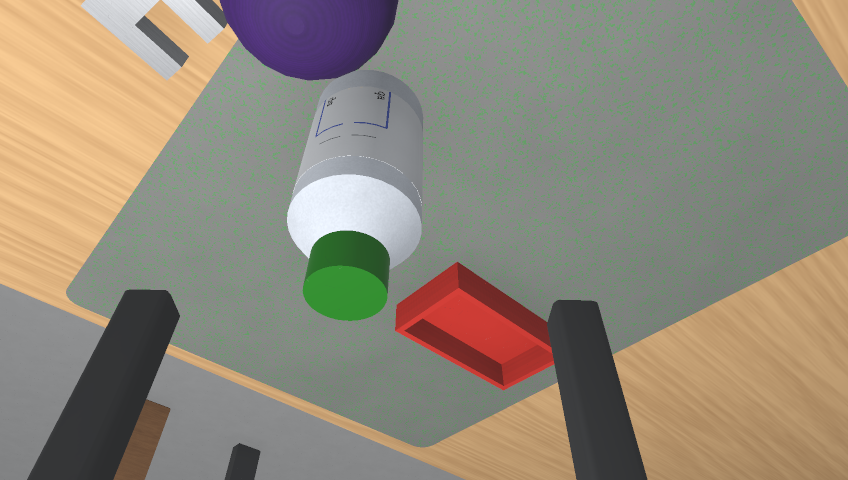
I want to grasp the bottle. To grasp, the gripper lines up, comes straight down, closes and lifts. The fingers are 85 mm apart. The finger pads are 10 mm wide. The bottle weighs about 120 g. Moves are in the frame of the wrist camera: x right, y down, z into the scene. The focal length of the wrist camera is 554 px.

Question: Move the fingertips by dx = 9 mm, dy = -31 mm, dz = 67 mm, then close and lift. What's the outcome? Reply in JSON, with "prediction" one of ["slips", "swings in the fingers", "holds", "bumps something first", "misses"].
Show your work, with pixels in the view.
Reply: Open fingertips: (289, 192) and (533, 198)
Their height above the table: 78 mm
Way in: clear.
The fingers overlap it by 30 mm from their tips.
They meet a corner or a slope.
That's too steep for friction to hold.
Answer: {"prediction": "slips"}

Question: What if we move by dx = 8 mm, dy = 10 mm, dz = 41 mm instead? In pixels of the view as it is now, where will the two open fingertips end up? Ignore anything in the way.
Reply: (265, 320) and (545, 326)

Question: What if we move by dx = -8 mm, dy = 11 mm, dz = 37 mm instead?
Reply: (205, 324) and (493, 331)
